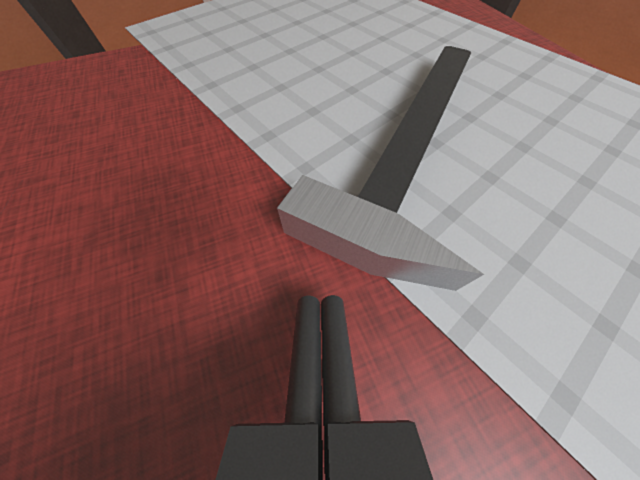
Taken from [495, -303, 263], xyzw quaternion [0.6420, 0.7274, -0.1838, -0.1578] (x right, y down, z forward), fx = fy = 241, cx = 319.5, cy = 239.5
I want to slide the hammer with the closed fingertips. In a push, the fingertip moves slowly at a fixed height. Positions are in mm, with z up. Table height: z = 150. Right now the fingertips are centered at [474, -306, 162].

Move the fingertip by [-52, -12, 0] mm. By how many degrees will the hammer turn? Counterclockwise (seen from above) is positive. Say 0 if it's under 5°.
-24

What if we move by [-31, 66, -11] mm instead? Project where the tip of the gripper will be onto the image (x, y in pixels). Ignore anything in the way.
[460, 266]

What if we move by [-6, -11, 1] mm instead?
[296, 290]

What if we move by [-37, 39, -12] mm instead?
[403, 250]

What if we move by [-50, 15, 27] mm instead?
[371, 172]
